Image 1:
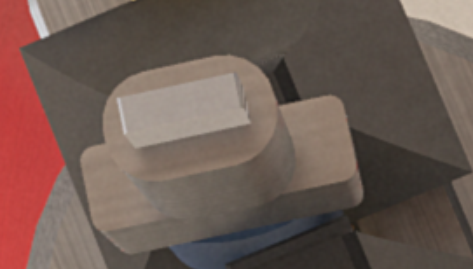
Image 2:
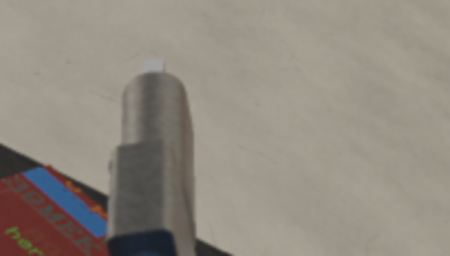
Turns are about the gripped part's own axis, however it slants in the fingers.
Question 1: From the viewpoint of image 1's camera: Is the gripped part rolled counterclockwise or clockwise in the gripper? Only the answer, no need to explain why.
clockwise
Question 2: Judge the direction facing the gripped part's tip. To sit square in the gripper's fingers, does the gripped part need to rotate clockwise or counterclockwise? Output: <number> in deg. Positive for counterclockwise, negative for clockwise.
10.6
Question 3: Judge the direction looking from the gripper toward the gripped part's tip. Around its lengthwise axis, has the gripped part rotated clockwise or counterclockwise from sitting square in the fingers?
counterclockwise
